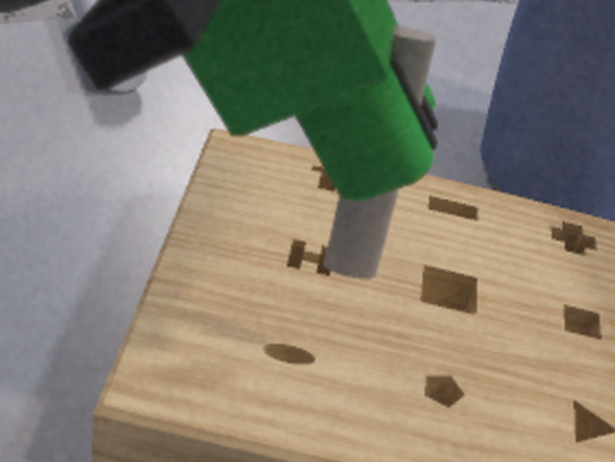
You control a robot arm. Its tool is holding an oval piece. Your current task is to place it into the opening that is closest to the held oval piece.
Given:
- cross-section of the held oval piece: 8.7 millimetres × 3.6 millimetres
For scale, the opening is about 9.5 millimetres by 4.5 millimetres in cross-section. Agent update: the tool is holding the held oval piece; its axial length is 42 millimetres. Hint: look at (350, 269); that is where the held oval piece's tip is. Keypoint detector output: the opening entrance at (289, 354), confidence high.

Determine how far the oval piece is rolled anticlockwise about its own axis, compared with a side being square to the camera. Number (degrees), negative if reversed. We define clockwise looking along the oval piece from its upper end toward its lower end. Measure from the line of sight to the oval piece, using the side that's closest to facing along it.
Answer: +3
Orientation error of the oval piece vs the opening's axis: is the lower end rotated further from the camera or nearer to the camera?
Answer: Nearer
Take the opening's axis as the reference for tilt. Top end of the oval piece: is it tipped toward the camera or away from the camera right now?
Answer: away
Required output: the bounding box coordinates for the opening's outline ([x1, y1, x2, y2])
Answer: [262, 343, 315, 364]
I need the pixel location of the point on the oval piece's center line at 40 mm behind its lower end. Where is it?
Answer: (402, 46)
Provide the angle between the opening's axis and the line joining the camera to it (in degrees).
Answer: 45 degrees
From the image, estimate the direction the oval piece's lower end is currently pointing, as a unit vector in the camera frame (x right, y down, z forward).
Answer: [-0.06, 0.73, 0.69]
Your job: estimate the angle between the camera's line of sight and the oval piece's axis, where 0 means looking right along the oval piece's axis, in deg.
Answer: 52 degrees
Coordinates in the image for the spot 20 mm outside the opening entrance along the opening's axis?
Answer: (308, 269)
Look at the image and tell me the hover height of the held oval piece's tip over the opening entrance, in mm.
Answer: 21.4 mm
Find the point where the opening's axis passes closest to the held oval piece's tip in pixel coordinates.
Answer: (309, 262)
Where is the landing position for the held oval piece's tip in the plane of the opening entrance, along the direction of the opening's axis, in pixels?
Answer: (326, 360)
